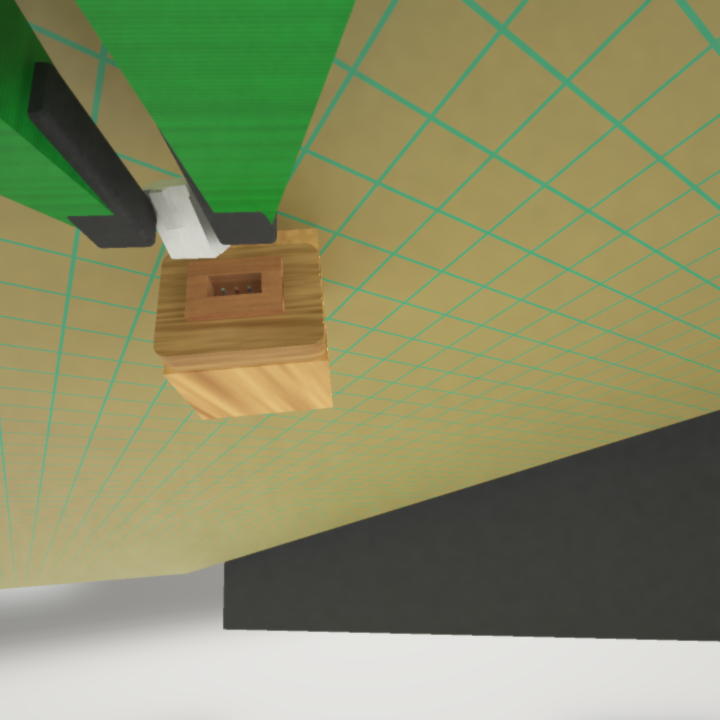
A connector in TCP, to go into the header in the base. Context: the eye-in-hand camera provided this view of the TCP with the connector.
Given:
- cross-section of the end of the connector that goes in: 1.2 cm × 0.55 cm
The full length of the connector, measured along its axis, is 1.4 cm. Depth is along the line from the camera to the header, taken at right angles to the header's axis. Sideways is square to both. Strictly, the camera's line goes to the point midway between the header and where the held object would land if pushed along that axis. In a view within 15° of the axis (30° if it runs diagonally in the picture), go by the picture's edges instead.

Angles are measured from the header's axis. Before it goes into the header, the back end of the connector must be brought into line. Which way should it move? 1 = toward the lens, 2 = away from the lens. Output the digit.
1

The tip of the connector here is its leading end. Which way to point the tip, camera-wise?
Away from the camera.

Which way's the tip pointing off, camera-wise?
Toward the camera.

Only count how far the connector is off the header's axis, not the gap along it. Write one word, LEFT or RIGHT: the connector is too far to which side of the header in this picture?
LEFT

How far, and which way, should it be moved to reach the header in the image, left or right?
3.8 mm right

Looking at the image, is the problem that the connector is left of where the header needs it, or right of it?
It's left of it.
